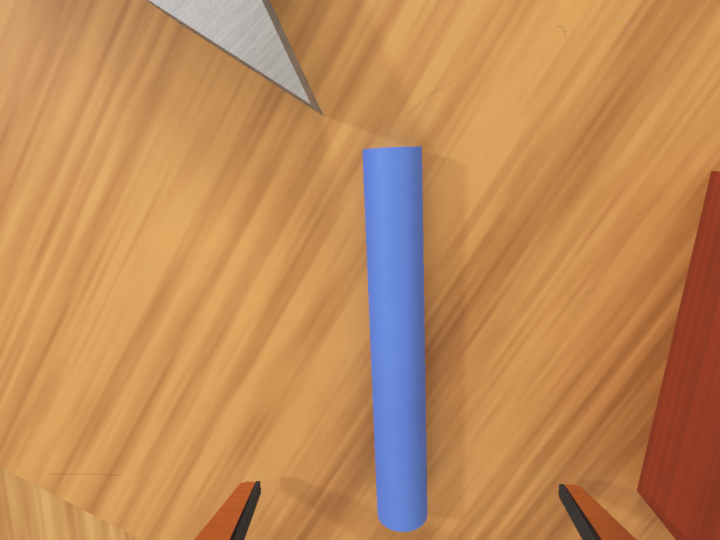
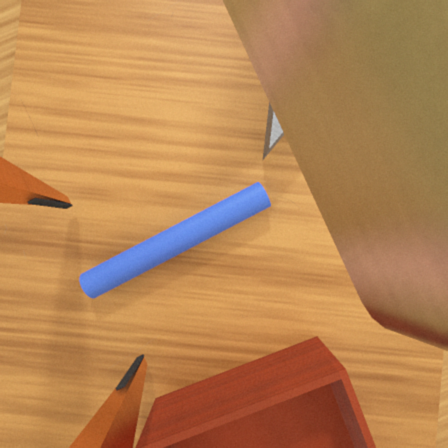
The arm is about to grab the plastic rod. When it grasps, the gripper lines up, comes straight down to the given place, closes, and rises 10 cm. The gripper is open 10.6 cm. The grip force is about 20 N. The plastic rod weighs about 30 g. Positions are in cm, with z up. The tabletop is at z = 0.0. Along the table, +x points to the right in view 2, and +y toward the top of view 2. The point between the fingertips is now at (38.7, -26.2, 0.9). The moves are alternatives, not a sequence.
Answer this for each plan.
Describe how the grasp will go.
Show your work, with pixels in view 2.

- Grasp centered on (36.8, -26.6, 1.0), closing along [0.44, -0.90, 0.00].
Open fingertips: (39, 213) and (110, 361)
Their height above the table: 1.0 cm
Way in: clear.
Between the pads: nothing. They close 0.5 cm to the side of it.
Answer: The fingers miss it, and close on air.

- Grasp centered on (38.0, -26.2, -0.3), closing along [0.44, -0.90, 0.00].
Open fingertips: (69, 209) and (135, 348)
Their height above the table: -0.3 cm
Way in: a finger hits the table at (132, 352).
Answer: A finger hits the table on the way in.

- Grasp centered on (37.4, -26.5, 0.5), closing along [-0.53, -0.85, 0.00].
Open fingertips: (44, 352) and (130, 216)
Their height above the table: 0.5 cm
Way in: clear.
The fingers overlap it by 1.3 cm from their tips.
They only catch its edge, so the first finger pushes it aside.
Answer: A finger catches its edge, and pushes it aside.

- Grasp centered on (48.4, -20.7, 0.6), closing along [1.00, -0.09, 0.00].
Open fingertips: (174, 189) and (333, 204)
Their height above the table: 0.6 cm
Way in: clear.
The fingers overlap it by 1.2 cm from their tips.
They meet a corner or a slope.
That's too steep for friction to hold.
Answer: It slips out as the fingers close.

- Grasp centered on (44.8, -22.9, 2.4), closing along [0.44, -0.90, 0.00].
Open fingertips: (158, 151) and (236, 310)
Their height above the table: 2.4 cm
Way in: clear.
Between the pads: nothing. They close 0.6 cm short of it.
Answer: The fingers miss it, and close on air.

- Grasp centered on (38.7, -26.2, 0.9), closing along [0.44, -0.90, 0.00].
Open fingertips: (69, 207) and (140, 355)
Their height above the table: 0.9 cm
Way in: clear.
The fingers overlap it by 0.9 cm from their tips.
Width at the pads: 1.7 cm
Once gripped, the pads press on it about 5° from head-on.
Weight: about 30 g
Center of mass: (176, 239), 5.4 cm horizontally from the middle of where it's gripped
The pads can hold that.
Answer: It's held firmly, and lifts cleanly.
